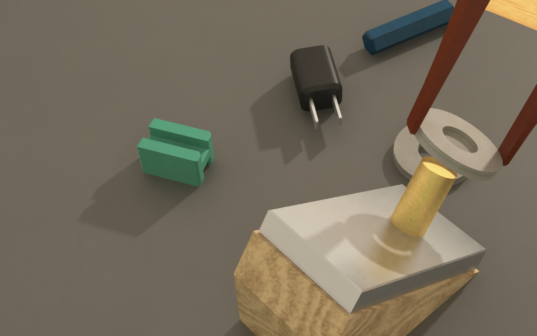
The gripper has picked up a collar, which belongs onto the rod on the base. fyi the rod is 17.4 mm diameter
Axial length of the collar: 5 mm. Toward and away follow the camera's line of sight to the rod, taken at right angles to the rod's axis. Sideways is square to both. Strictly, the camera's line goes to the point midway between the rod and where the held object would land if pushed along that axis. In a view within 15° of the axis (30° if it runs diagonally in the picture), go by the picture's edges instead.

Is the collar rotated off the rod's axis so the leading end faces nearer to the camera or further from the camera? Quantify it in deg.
further, 4°

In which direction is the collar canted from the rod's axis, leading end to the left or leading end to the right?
left

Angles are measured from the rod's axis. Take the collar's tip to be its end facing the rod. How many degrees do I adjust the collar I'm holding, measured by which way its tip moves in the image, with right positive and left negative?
6°

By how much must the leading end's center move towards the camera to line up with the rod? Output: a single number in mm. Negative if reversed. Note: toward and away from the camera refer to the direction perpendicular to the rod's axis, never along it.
3

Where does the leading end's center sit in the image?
(454, 147)

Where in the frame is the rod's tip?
(439, 167)

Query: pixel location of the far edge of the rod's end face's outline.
(442, 161)

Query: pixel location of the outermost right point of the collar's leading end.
(495, 175)

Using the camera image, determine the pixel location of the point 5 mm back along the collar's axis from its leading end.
(460, 139)

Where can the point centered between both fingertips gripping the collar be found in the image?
(455, 145)

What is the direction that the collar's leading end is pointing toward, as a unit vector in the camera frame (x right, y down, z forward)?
[-0.44, 0.74, 0.51]

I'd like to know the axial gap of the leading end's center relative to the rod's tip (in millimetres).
10 mm

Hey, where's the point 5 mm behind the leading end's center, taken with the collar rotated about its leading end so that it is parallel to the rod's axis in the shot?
(459, 138)

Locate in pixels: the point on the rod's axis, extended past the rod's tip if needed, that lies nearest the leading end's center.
(449, 148)

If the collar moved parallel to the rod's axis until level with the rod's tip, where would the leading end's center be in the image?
(443, 167)

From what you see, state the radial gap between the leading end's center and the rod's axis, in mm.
3 mm
